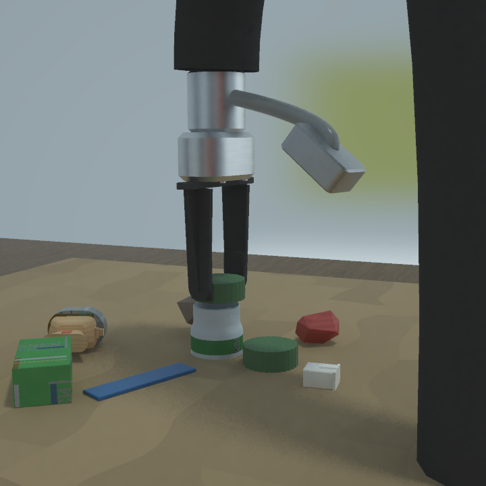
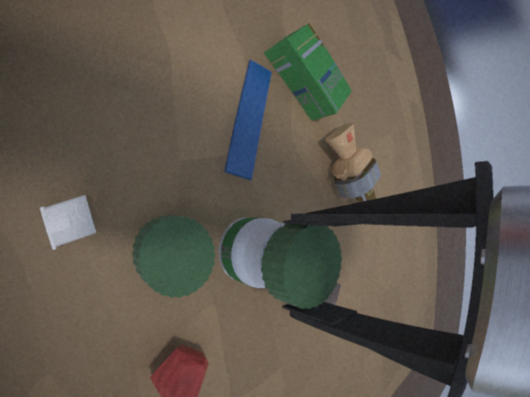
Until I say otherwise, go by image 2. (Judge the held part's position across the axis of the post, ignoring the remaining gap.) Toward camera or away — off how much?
1.5 mm toward the camera.
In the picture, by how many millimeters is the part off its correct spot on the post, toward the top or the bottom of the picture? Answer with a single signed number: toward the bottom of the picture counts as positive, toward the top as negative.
+1.8 mm
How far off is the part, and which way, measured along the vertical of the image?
1.8 mm toward the bottom
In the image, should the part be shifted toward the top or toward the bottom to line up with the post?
Toward the top
